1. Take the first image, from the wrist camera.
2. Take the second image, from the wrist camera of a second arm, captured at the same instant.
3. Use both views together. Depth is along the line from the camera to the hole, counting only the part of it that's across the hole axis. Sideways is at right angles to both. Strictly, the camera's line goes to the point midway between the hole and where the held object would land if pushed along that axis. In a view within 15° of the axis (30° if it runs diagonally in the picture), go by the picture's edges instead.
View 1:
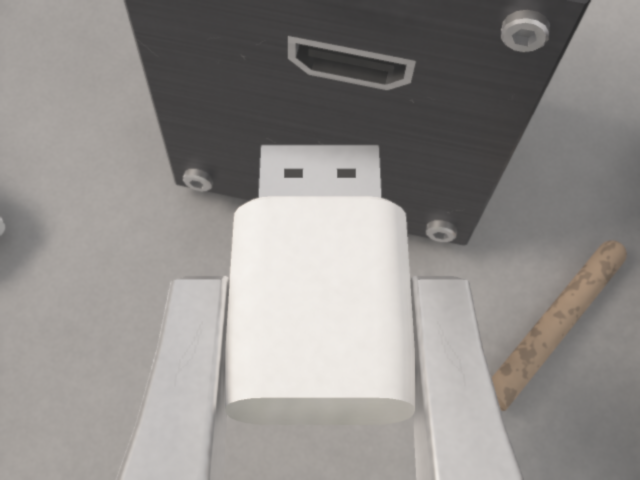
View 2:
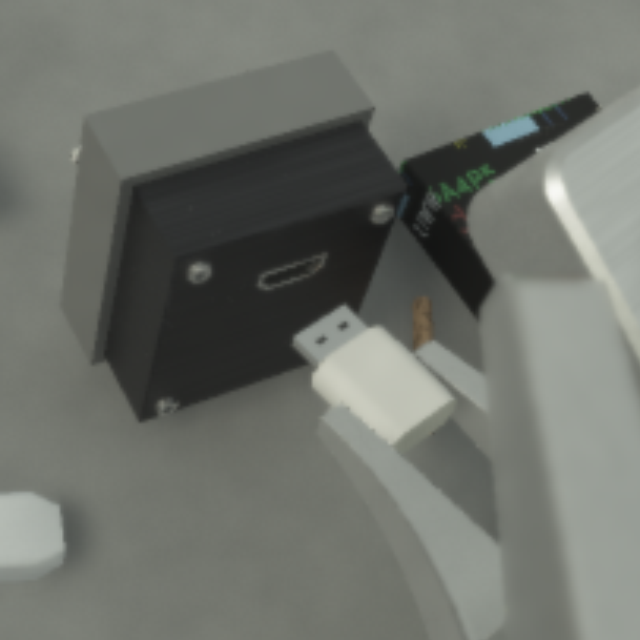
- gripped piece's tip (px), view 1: [319, 154]
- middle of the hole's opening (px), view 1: [349, 65]
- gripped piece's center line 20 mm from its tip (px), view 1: [319, 304]
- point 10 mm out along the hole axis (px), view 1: [333, 128]
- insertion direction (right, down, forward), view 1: [0.21, -0.88, 0.43]
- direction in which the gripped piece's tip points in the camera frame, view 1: [0.00, -0.87, 0.49]
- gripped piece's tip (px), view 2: [316, 326]
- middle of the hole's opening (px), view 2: [291, 273]
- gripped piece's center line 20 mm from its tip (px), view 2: [382, 390]
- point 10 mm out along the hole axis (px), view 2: [314, 309]
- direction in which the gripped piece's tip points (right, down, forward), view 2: [-0.57, -0.61, 0.56]
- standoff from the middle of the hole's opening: 13 mm
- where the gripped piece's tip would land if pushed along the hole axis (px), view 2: [286, 277]
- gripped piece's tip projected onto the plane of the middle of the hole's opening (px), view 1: [341, 70]

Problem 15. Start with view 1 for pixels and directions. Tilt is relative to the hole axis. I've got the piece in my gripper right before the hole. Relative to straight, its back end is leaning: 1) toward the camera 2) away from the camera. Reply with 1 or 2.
1

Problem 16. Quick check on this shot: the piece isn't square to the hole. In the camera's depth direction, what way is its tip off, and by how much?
Away from the camera, 5.2°

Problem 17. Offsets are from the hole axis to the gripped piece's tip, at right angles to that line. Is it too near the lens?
No

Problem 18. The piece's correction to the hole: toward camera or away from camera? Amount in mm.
Toward camera, 1 mm.

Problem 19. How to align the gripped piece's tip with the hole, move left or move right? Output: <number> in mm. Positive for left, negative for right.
-1

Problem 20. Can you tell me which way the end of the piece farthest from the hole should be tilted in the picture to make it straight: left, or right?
Left

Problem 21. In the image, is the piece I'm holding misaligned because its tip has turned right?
No

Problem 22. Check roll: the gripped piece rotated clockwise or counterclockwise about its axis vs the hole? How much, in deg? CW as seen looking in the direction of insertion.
2.5° counterclockwise

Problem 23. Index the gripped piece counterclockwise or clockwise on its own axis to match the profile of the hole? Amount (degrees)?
2.5° clockwise

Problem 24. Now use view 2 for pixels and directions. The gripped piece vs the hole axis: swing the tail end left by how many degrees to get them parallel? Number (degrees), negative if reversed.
12.6
